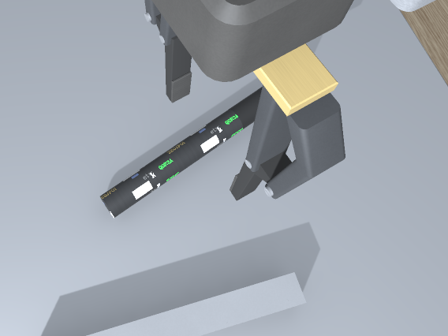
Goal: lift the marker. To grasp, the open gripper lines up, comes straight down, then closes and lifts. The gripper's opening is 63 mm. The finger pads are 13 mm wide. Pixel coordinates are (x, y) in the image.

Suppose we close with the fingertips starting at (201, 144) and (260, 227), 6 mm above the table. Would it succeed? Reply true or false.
false
